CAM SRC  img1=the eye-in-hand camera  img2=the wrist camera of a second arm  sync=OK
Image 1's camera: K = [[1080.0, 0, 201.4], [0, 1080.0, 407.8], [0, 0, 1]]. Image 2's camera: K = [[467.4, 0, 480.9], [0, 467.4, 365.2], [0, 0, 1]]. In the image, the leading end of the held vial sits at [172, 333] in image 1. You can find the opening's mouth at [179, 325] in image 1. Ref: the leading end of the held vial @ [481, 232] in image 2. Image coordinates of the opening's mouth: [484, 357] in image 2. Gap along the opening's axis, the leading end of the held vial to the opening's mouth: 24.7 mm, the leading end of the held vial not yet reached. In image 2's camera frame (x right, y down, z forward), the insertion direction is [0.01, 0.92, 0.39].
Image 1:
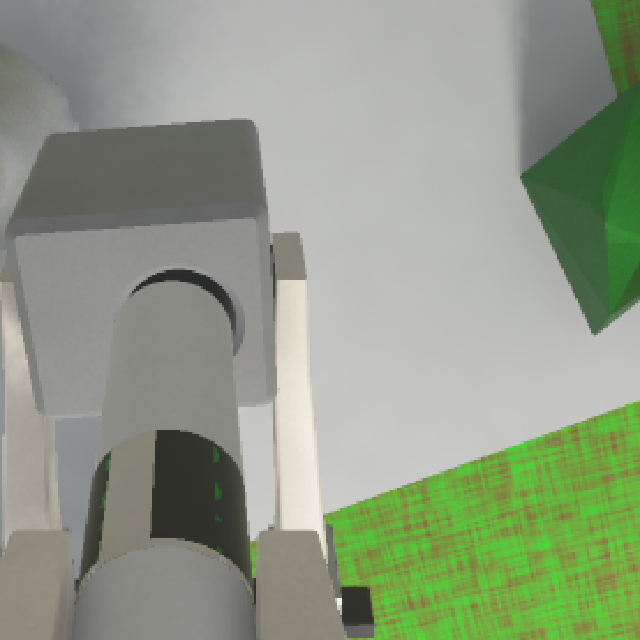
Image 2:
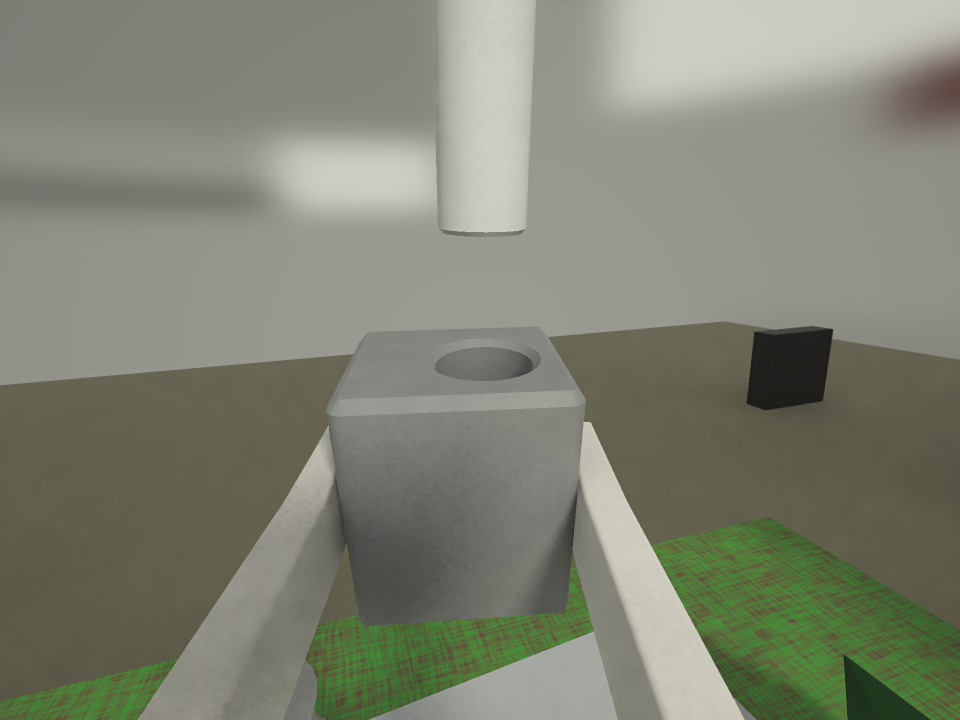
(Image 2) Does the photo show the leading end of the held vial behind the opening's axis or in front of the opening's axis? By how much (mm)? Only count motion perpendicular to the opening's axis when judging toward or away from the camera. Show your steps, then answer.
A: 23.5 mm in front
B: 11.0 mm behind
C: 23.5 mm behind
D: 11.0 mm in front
Image 2: tip at [481, 232], opening at [484, 357]
Image 1: tip at [172, 333], opening at [179, 325]
Let g be the gap along the axis, d the offset away from image 2's camera, and s the offset to the right in image 2
s ≈ -0.3 mm
In image 2 it looks 27.0 mm out along the axis: 0.93 g + 0.37 d = 27.0
In image 1 it looks 1.3 mm out along the axis: 0.45 g - 0.89 d - 0.06 s = 1.3
Solving: g = 24.6 mm, d = 11.0 mm
=> B
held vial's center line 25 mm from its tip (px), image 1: [170, 411]
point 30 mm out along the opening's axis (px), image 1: [174, 408]
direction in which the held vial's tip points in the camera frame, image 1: [-0.01, -0.50, 0.87]
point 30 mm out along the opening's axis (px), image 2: [483, 210]
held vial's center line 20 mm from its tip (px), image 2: [482, 128]
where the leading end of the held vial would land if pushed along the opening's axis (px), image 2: [482, 340]
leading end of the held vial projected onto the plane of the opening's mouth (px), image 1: [176, 271]

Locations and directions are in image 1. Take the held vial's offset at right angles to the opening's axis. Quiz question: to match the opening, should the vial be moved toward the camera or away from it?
Away from it
